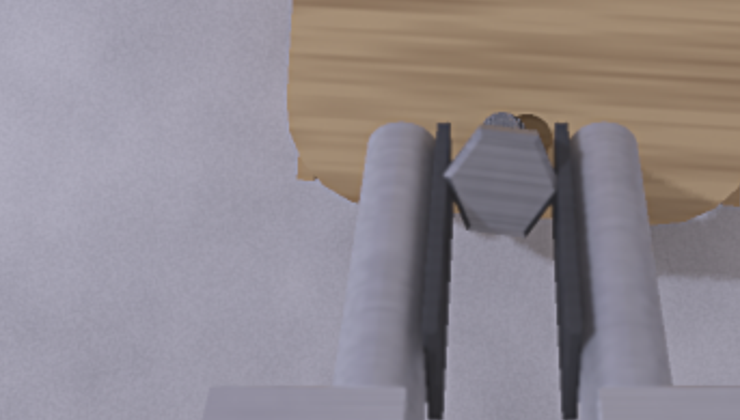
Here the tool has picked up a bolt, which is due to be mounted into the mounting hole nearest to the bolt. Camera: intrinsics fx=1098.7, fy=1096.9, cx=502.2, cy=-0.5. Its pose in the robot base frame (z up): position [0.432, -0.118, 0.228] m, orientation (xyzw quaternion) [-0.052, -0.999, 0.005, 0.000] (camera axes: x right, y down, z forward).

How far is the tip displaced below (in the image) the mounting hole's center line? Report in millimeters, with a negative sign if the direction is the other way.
-2
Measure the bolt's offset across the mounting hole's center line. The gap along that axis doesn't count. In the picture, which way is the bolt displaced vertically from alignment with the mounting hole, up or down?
Up
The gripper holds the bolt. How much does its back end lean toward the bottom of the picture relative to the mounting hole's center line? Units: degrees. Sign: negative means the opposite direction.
0.0
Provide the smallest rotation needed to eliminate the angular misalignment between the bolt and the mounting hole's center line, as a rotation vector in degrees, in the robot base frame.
[0, 0, 0]
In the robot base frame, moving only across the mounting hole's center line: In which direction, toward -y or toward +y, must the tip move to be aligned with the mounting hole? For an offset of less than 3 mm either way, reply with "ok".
ok
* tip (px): (502, 134)
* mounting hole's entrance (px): (526, 139)
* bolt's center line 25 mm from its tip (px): (502, 153)
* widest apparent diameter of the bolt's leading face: 45 px
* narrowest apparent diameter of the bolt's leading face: 45 px
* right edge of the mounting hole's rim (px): (552, 139)
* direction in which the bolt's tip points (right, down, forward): [0.00, 0.01, 1.00]
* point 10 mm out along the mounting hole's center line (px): (528, 146)
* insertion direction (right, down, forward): [0.00, 0.01, 1.00]
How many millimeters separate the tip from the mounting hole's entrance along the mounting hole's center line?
Unclear from nearly end-on: about 0 to 17 mm. A side view would settle it.
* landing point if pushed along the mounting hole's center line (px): (502, 130)
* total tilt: 0.0°
